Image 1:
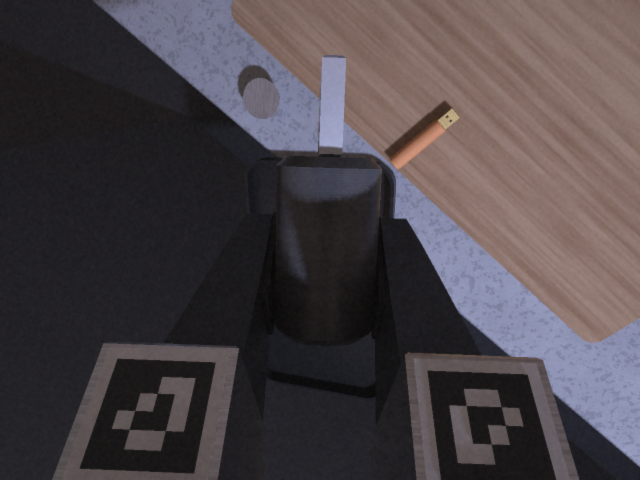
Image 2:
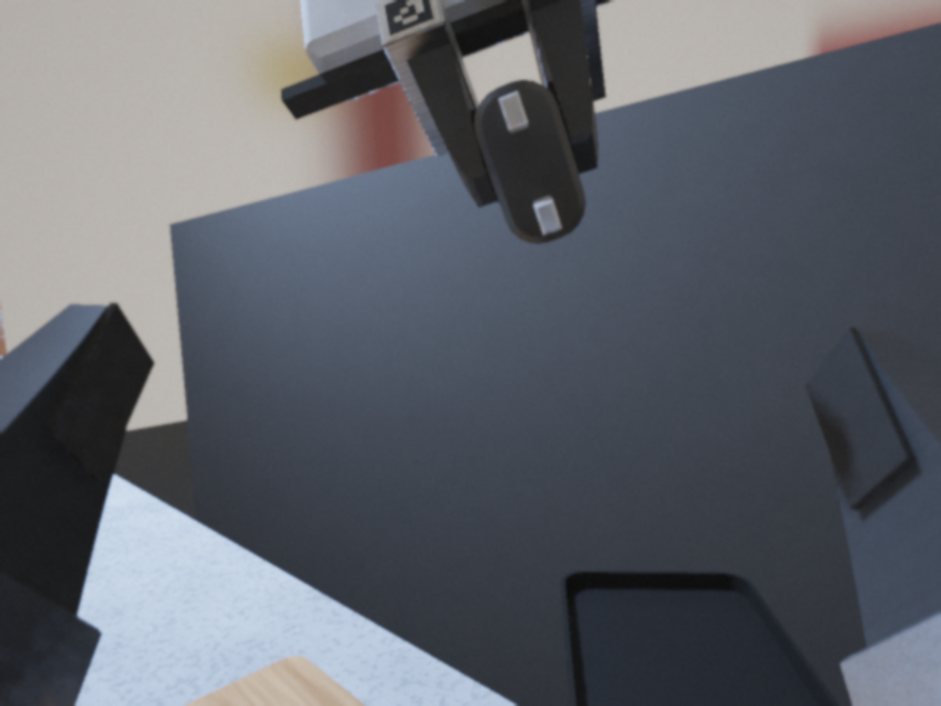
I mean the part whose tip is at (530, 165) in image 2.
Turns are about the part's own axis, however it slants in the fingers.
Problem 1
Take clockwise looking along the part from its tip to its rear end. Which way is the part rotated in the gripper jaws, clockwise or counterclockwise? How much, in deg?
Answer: counterclockwise, 1.8°
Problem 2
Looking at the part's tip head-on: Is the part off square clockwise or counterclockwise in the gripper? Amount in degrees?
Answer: counterclockwise, 1.8°
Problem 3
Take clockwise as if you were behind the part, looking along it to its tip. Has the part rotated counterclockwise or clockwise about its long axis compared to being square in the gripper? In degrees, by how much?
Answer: clockwise, 1.8°
